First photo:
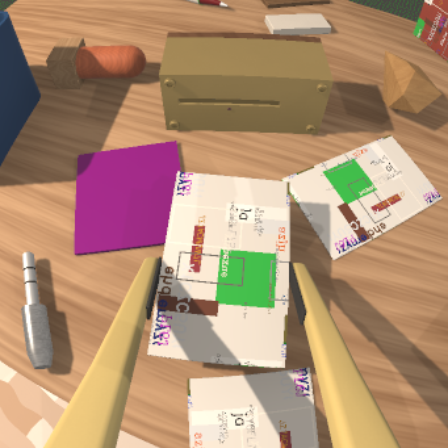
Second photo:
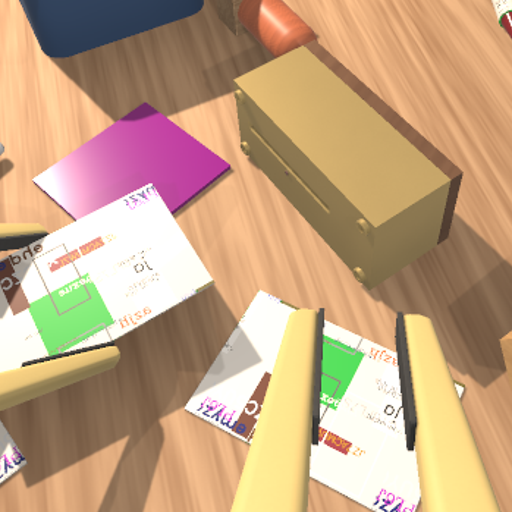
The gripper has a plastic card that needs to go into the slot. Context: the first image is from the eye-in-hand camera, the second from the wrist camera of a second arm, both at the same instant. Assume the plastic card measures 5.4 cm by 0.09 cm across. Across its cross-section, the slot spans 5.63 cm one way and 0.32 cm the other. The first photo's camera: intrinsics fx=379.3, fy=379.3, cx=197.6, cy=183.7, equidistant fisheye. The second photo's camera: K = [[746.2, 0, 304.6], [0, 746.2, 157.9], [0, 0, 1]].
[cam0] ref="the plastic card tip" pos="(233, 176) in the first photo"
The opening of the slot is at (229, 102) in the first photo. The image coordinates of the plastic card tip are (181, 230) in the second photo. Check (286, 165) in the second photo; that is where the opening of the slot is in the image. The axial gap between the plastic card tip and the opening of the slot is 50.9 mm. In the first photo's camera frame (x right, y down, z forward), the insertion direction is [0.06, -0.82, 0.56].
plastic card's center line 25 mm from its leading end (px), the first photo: (229, 224)
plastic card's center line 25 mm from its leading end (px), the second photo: (122, 262)
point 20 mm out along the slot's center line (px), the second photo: (245, 188)
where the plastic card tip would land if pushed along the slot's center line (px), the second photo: (289, 169)
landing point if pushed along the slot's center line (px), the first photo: (233, 103)
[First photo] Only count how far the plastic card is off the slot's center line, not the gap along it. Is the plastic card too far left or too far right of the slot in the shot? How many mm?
Right, 2.1 mm
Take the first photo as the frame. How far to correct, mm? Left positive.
2.1 mm
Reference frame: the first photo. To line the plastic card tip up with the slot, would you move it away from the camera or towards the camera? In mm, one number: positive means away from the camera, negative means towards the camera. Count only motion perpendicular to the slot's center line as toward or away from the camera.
-0.8
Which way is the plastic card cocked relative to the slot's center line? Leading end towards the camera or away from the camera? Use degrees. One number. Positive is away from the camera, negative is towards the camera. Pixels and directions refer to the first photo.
-2.7
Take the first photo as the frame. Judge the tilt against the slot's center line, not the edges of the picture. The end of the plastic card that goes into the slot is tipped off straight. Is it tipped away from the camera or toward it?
toward
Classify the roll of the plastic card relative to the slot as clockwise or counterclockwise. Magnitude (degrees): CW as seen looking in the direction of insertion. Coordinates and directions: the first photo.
1.5° clockwise
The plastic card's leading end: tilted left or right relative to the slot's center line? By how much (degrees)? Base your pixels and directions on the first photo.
3.6° right
